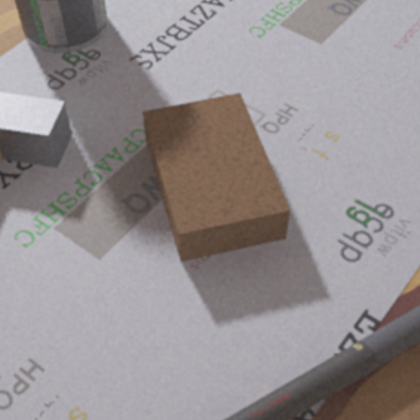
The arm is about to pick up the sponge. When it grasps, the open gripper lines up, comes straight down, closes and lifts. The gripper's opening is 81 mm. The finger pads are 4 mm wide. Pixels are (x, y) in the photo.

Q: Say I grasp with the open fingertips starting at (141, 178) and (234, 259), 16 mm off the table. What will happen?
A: It slips out as the fingers close.
